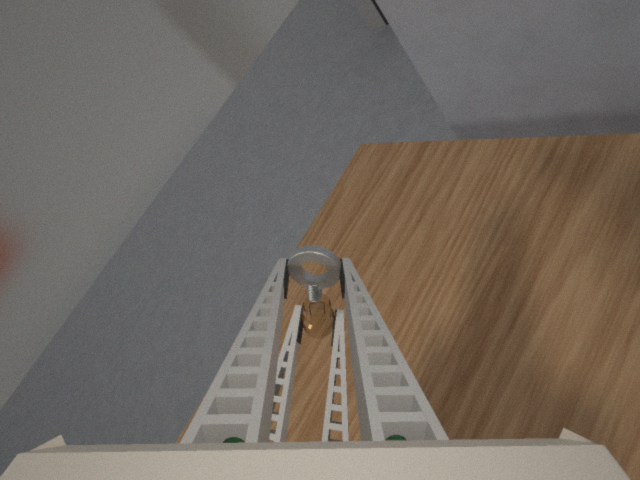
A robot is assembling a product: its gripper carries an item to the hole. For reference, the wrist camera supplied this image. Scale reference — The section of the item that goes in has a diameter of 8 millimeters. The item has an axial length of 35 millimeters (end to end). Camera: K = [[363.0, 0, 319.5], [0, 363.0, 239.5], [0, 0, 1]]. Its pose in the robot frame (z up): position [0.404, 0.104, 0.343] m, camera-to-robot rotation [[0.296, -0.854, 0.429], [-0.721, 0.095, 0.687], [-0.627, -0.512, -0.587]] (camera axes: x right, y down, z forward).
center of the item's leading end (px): (314, 296)
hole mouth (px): (316, 304)
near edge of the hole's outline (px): (317, 311)
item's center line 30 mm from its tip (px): (314, 256)
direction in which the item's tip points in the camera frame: [-0.01, 0.75, 0.67]
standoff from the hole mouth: 10.8 mm
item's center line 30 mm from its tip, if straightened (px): (310, 261)
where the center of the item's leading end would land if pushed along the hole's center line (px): (315, 307)
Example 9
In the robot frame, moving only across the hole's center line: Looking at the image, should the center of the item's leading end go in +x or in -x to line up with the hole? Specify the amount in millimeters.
+x, 1.6 mm
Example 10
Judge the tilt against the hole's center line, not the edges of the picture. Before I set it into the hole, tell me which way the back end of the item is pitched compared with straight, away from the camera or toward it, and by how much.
Away from the camera by 6°
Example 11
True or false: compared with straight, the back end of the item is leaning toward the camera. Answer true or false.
false
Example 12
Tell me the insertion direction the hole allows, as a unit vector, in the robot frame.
[-0.23, 0.54, -0.81]
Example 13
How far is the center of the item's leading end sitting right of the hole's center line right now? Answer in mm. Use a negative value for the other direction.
-0.8
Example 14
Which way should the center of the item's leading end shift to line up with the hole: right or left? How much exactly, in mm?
right, 0.8 mm
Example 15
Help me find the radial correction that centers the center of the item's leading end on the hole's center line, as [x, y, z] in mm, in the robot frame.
[1.6, 0.1, -0.4]
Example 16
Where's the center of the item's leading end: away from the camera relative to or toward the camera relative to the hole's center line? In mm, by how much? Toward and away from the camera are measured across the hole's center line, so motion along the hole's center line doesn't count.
toward, 1.4 mm
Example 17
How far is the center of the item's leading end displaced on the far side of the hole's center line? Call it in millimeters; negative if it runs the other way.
-1.4
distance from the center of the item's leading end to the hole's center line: 1.6 mm
